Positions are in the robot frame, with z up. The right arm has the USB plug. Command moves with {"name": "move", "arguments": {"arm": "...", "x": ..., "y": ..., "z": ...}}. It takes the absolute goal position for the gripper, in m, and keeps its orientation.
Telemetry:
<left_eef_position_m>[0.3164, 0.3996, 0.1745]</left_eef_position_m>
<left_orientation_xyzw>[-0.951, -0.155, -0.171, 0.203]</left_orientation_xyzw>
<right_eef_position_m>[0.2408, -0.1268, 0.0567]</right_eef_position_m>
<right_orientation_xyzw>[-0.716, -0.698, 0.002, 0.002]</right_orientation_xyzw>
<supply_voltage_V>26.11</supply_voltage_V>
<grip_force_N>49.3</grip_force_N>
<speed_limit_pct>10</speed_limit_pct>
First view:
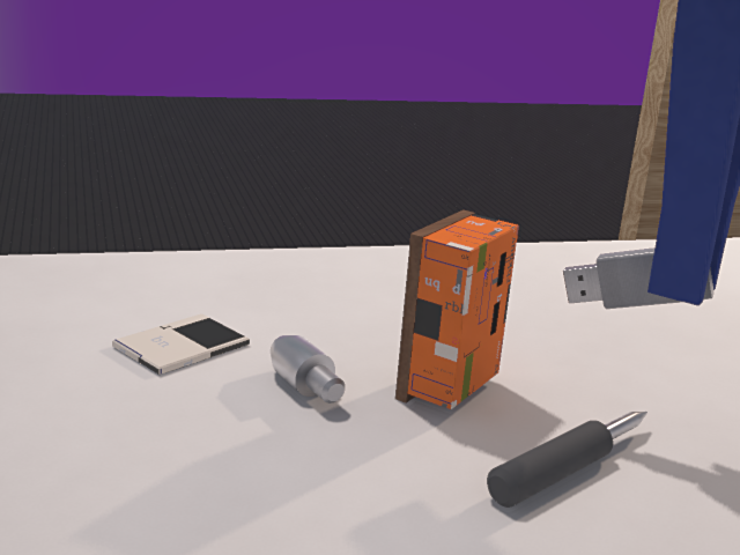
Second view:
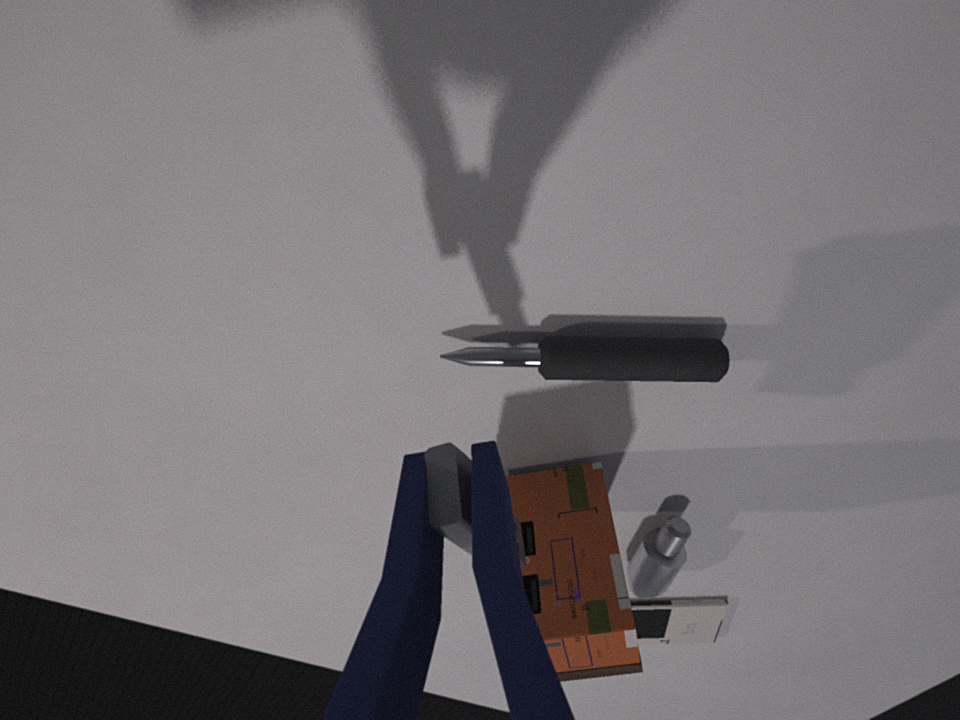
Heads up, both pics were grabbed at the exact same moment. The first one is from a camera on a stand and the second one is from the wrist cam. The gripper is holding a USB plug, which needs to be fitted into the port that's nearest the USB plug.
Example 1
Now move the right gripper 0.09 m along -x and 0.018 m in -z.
{"name": "move", "arguments": {"arm": "right", "x": 0.1508, "y": -0.1268, "z": 0.0387}}
